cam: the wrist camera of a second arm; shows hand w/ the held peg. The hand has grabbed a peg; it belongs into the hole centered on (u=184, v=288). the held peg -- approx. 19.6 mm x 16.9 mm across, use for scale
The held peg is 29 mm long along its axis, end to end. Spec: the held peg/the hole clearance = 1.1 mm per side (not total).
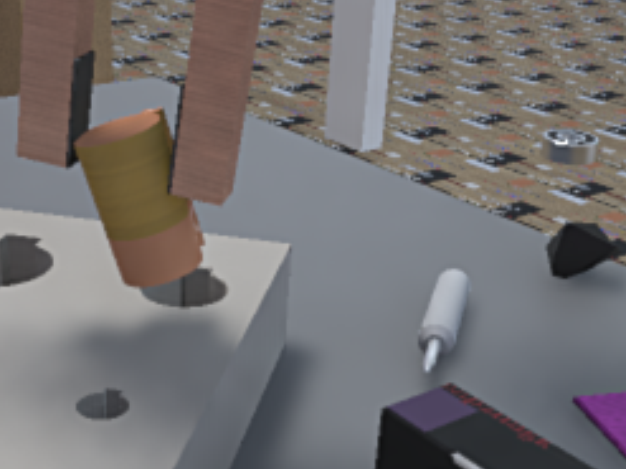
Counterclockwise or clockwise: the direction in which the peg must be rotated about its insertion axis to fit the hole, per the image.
counterclockwise
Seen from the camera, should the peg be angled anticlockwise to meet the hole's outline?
Yes
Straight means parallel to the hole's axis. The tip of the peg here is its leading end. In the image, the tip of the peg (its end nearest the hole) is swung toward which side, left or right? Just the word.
right
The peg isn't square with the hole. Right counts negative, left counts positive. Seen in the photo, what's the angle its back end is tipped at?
17°
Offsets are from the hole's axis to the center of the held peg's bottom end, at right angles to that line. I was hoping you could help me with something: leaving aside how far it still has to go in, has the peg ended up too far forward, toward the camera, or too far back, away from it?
forward
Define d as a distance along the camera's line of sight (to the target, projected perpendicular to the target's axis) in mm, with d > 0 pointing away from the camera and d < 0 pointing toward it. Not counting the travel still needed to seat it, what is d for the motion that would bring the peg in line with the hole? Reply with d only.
17.8
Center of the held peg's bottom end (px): (162, 267)
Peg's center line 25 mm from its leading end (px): (122, 148)
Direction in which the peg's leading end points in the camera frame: [0.24, 0.83, 0.50]
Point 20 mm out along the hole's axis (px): (184, 201)
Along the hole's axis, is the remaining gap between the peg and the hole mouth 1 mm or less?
No
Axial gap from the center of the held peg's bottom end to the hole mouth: 12.6 mm
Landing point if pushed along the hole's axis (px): (163, 324)
